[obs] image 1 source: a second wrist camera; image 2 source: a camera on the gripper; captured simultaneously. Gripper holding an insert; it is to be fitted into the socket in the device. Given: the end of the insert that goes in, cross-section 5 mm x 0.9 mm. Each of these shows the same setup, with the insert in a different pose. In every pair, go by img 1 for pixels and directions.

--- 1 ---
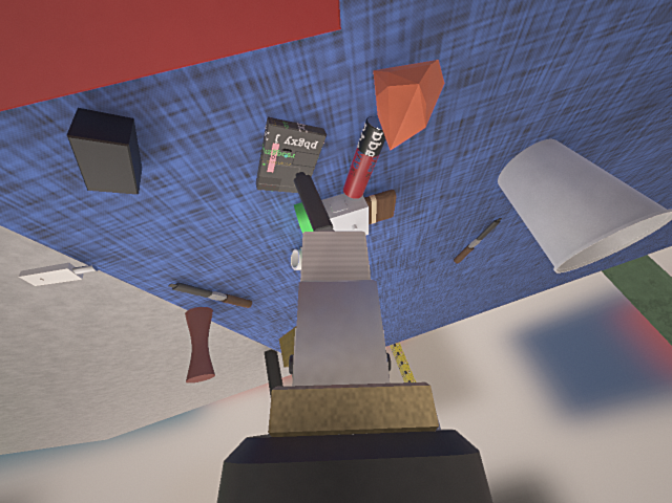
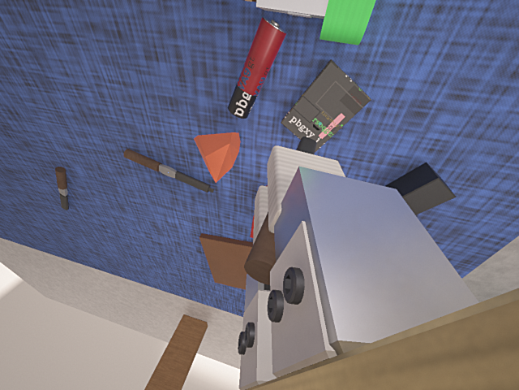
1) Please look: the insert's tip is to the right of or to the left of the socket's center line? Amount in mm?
3 mm right

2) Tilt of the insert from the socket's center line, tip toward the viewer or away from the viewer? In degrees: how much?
1 degree toward

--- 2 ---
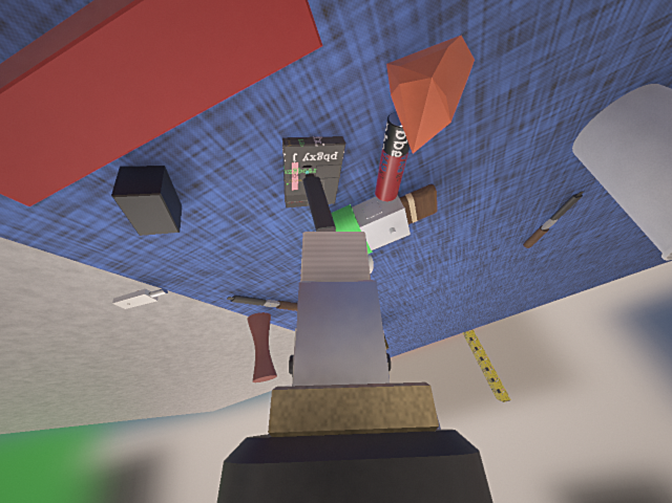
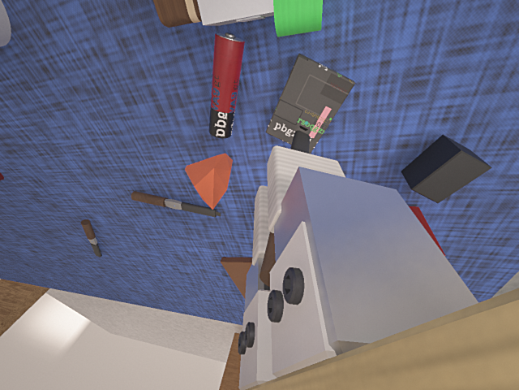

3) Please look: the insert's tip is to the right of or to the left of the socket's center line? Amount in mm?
0 mm

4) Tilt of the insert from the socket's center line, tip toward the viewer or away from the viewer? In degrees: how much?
0 degrees

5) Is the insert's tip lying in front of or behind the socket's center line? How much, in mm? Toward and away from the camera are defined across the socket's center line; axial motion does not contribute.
0 mm

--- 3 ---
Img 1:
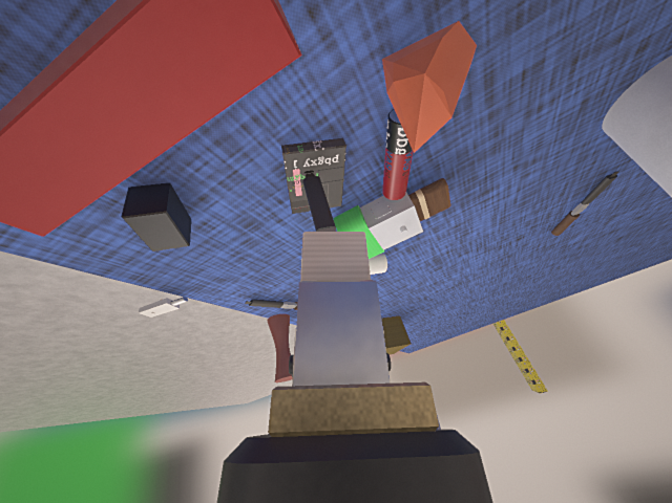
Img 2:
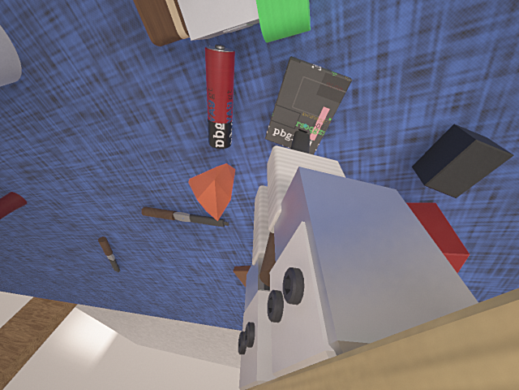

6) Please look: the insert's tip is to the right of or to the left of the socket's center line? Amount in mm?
0 mm

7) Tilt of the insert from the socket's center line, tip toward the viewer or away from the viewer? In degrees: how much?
0 degrees

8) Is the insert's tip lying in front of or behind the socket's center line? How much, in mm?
0 mm
